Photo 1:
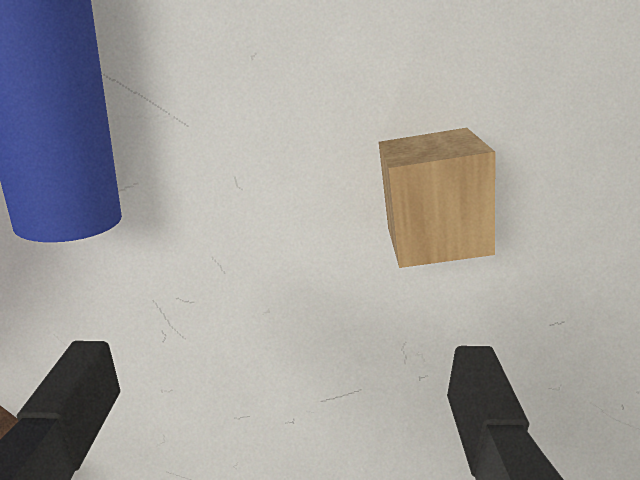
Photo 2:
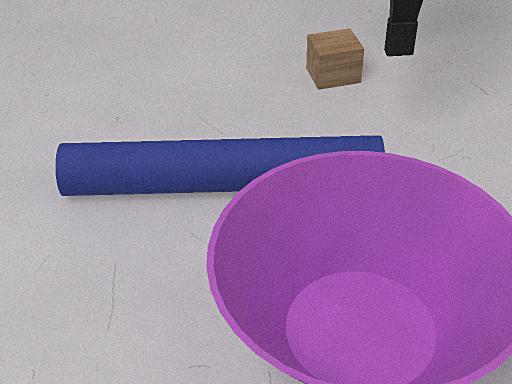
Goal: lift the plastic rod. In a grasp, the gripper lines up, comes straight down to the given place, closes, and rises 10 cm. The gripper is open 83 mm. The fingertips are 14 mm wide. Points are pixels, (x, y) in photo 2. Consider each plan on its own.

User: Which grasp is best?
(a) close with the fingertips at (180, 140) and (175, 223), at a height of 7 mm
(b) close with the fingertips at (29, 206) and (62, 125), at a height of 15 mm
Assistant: (a)

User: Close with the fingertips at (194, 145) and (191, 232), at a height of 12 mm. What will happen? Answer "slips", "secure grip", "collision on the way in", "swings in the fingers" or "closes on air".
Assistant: secure grip

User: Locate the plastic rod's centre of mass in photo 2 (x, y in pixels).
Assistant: (221, 165)
